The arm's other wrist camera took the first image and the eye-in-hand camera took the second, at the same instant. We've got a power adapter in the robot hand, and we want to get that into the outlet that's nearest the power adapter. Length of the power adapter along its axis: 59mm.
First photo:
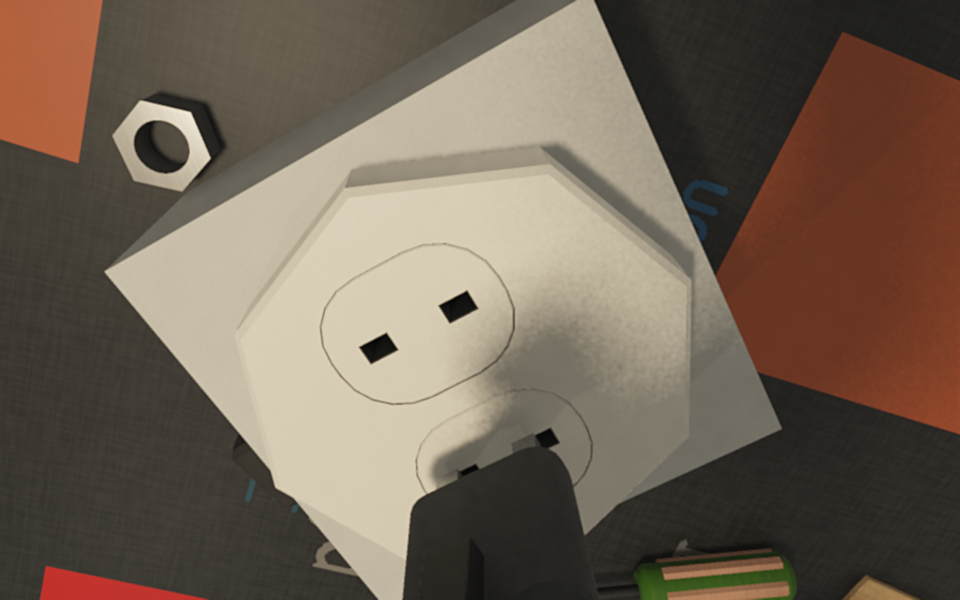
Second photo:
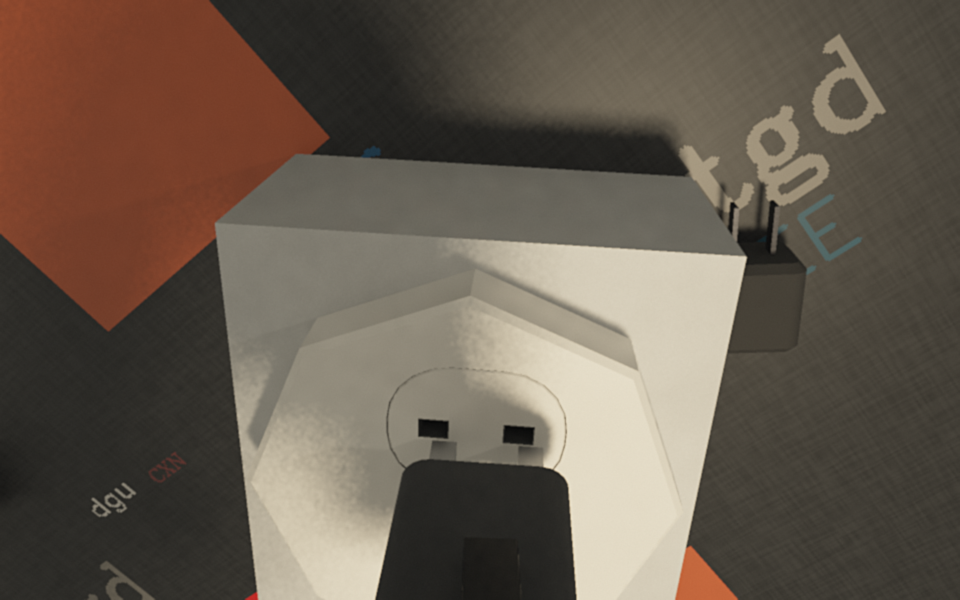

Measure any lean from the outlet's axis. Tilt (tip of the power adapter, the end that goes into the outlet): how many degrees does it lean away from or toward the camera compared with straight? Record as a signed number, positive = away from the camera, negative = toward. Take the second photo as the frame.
-3°
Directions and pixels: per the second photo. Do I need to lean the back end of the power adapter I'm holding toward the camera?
Yes.
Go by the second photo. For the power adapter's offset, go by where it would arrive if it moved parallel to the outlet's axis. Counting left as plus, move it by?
3.4 mm
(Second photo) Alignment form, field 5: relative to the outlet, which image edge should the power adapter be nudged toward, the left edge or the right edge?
Left edge
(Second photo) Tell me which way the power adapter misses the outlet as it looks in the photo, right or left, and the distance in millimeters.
Right, 3.4 millimeters
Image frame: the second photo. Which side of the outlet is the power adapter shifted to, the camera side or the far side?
The far side, 3.3 mm.
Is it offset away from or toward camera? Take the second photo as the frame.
Away
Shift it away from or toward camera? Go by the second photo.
Toward
